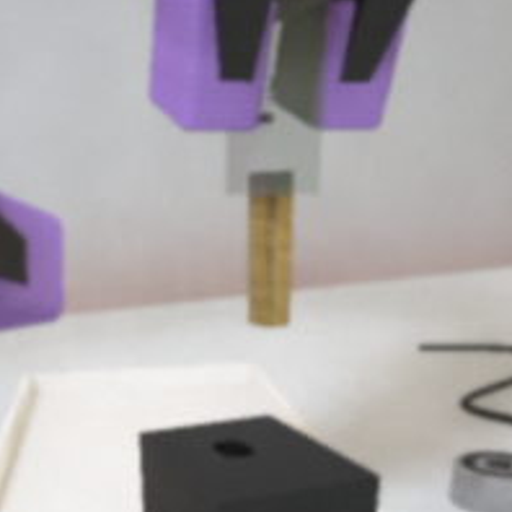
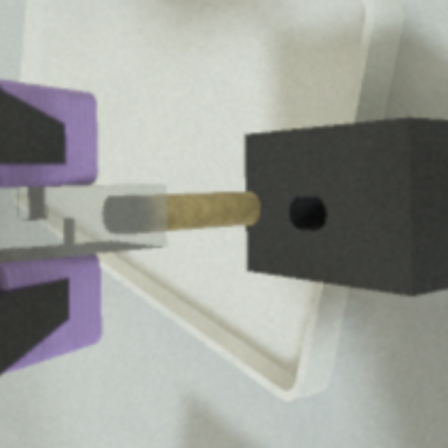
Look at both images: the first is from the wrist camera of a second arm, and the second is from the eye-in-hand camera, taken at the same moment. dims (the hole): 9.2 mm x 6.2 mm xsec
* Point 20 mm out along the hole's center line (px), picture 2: (221,219)
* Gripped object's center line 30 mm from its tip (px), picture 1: (272,105)
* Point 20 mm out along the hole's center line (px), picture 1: (233,333)
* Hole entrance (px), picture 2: (307,213)
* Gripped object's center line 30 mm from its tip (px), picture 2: (57,218)
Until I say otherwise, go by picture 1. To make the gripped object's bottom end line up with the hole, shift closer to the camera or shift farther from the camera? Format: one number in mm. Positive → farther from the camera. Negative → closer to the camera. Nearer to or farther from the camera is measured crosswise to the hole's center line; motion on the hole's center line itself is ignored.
6.4
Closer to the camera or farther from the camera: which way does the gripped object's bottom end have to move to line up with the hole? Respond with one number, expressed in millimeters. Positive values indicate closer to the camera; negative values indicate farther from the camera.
-6.4
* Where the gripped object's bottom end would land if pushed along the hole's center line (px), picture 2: (343,202)
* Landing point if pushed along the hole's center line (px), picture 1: (265,461)
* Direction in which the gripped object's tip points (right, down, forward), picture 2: [0.81, -0.02, 0.59]
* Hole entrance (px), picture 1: (233,448)
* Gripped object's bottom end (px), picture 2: (242,207)
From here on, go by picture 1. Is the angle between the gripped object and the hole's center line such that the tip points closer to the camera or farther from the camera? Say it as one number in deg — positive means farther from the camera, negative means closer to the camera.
0
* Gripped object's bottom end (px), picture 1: (268,323)
